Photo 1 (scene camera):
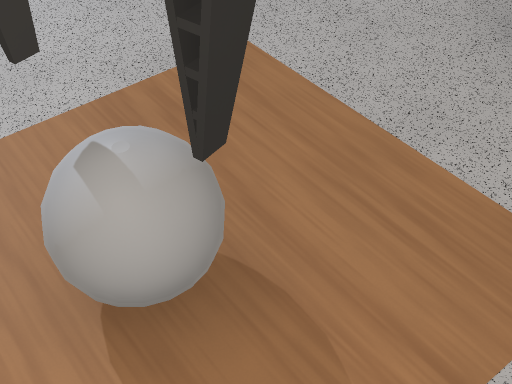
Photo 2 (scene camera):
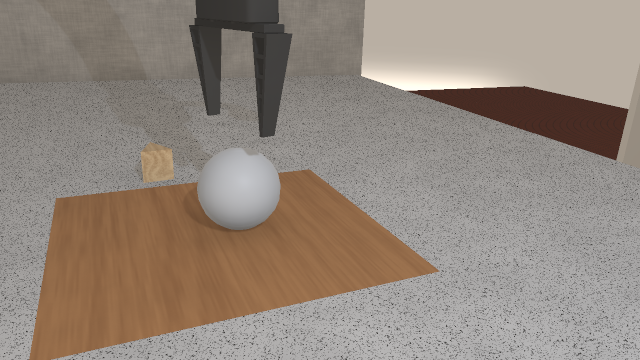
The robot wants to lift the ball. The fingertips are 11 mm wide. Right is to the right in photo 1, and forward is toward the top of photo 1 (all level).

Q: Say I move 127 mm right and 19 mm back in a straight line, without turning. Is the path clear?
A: Yes.
